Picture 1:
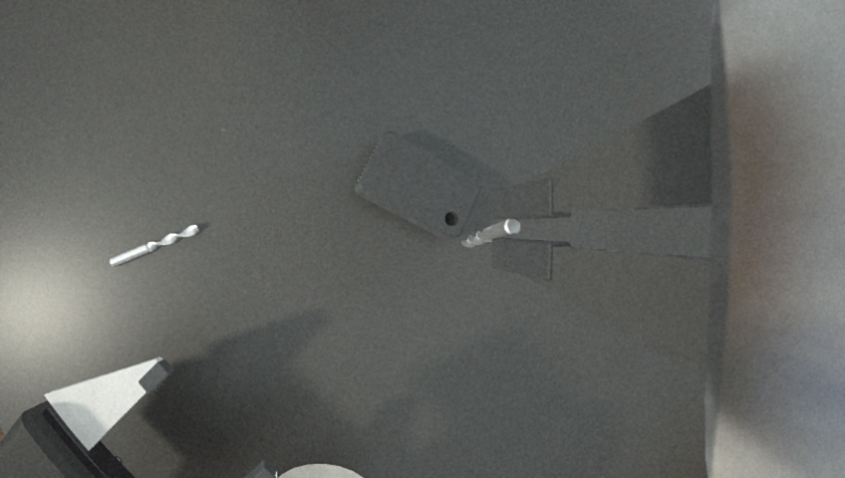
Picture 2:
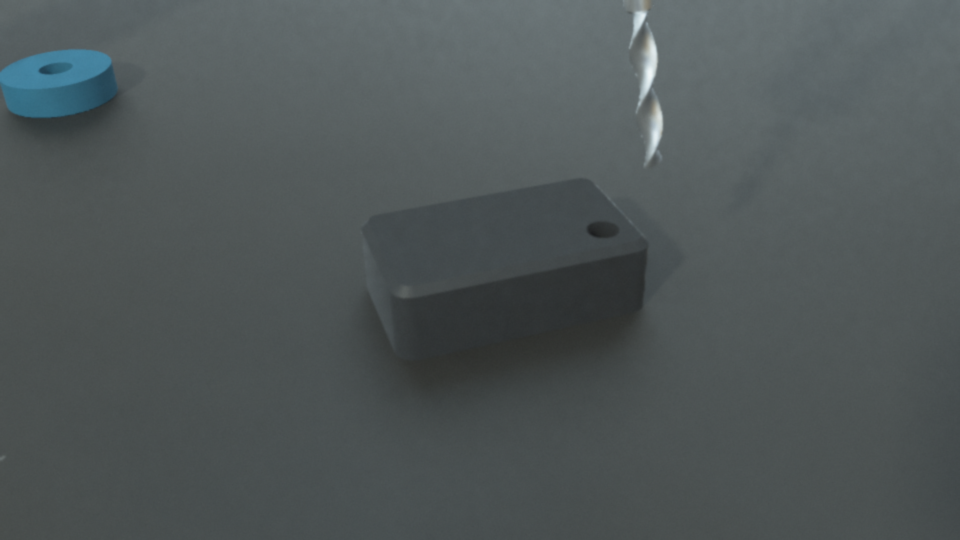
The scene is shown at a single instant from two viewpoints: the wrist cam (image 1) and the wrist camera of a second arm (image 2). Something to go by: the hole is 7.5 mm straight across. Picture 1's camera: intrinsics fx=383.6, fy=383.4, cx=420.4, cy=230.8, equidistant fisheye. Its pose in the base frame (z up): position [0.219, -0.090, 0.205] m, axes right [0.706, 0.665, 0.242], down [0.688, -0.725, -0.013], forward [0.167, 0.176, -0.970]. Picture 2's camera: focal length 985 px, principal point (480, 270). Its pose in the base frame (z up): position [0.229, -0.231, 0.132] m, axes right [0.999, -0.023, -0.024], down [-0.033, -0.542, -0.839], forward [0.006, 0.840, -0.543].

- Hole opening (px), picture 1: (451, 218)
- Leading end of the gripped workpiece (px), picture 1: (466, 242)
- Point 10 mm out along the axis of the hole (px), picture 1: (458, 217)
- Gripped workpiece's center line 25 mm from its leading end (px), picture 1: (482, 237)
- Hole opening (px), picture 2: (602, 229)
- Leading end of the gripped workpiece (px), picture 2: (653, 162)
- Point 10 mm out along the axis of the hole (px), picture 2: (604, 190)
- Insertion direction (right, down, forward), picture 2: [0.02, 0.84, 0.54]
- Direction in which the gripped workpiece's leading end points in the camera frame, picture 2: [0.18, 0.82, 0.54]
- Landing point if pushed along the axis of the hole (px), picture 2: (646, 247)
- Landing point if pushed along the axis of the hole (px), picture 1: (452, 241)

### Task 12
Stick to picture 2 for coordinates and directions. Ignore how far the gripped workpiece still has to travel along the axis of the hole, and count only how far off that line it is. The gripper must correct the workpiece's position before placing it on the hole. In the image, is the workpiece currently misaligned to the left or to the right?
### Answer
To the right

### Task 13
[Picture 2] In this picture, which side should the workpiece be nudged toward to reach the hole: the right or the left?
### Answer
It should be nudged toward the left.

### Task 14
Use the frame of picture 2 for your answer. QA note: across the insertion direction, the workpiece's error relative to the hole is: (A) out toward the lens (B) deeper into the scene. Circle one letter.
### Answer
A

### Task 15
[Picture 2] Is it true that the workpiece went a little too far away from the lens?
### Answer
No

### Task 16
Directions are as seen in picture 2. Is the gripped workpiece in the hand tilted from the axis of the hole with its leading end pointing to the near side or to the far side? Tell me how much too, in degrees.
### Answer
2° to the far side

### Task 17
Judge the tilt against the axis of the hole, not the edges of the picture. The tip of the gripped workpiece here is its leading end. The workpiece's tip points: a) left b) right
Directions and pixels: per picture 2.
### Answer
b

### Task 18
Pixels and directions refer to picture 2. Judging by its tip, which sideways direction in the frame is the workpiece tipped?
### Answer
Right

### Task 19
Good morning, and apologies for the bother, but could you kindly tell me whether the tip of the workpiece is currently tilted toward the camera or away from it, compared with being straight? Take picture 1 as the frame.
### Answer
Away

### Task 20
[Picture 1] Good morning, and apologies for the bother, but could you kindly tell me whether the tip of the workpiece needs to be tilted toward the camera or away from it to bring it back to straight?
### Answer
Toward
